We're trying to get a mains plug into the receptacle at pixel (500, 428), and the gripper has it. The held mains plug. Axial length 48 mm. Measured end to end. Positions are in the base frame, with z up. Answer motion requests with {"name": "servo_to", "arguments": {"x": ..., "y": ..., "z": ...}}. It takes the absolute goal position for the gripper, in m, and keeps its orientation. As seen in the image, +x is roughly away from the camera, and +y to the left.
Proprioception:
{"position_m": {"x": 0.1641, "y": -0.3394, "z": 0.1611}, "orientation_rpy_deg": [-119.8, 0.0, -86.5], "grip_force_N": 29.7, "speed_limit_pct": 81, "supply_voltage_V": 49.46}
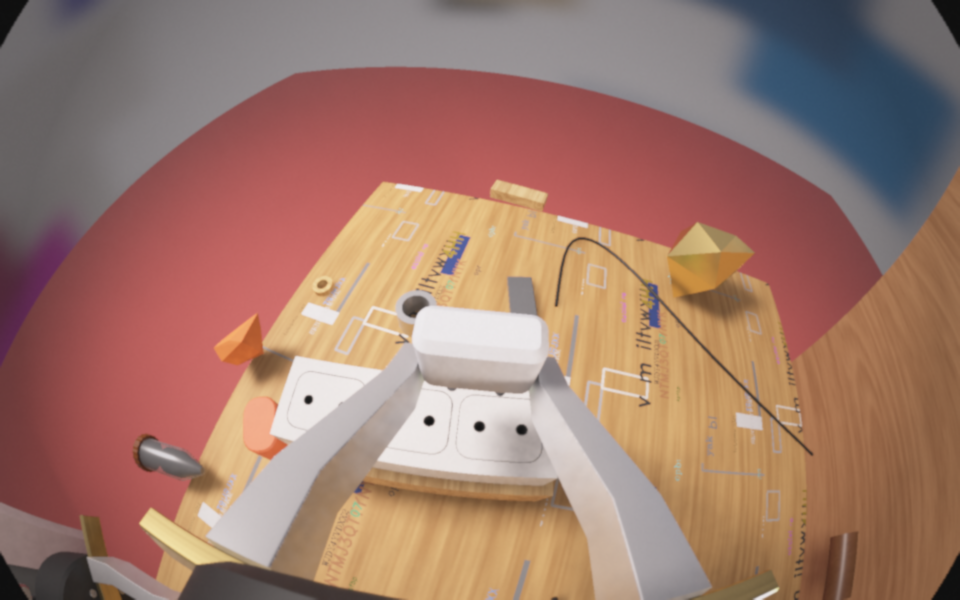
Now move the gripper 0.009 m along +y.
{"name": "servo_to", "arguments": {"x": 0.1641, "y": -0.3304, "z": 0.1611}}
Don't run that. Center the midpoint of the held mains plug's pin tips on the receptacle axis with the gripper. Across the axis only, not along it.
{"name": "servo_to", "arguments": {"x": 0.1564, "y": -0.3525, "z": 0.1611}}
